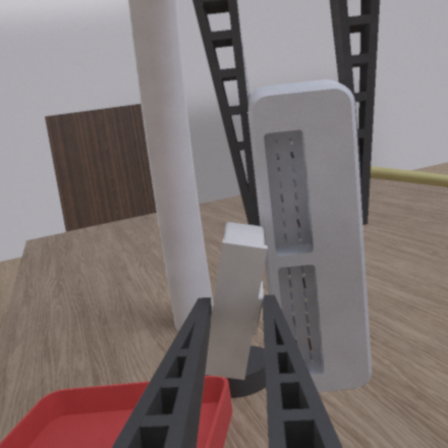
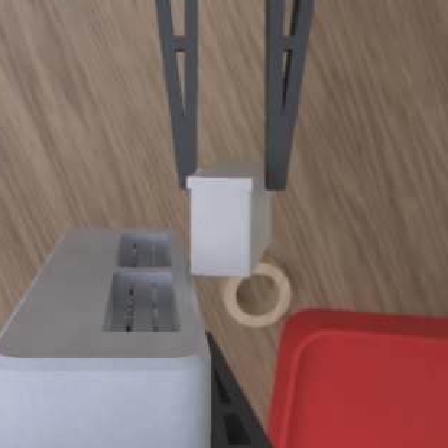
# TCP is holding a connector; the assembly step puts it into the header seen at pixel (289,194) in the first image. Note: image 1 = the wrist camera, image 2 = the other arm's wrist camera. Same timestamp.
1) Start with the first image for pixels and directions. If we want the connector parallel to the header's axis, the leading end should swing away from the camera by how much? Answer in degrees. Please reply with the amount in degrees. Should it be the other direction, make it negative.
0
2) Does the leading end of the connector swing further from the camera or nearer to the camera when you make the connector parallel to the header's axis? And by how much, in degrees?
0 deg
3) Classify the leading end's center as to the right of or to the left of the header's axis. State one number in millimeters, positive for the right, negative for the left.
-17
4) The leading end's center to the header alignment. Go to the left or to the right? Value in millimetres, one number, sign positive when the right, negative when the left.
+17
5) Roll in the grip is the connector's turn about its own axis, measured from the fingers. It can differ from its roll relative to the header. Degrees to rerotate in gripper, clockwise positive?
-11°
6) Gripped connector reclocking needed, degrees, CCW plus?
+11°
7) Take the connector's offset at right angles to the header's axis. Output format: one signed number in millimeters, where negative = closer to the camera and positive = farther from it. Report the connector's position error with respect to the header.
25
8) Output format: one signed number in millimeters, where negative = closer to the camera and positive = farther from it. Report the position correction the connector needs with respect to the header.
-25
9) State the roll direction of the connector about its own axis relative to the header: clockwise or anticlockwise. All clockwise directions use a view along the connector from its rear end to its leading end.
Clockwise
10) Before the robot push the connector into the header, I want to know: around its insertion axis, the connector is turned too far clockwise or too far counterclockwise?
Too far clockwise
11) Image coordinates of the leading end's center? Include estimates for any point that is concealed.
[235, 282]
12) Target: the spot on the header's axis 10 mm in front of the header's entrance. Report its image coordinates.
[292, 205]
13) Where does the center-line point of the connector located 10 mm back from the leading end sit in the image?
[234, 299]
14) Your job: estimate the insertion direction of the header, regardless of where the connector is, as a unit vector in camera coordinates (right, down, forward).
[-0.01, -0.22, 0.98]
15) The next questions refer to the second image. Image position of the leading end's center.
[234, 255]
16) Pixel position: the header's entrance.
[142, 297]
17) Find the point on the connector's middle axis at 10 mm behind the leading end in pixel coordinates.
[235, 205]
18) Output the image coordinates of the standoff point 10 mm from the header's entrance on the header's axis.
[142, 237]
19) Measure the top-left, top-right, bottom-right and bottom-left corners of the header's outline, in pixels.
[113, 271], [172, 271], [181, 332], [101, 332]
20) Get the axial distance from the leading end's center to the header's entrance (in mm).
2
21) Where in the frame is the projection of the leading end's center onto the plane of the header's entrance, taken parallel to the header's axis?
[234, 264]
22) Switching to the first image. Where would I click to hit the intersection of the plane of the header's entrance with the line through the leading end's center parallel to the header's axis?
[235, 279]
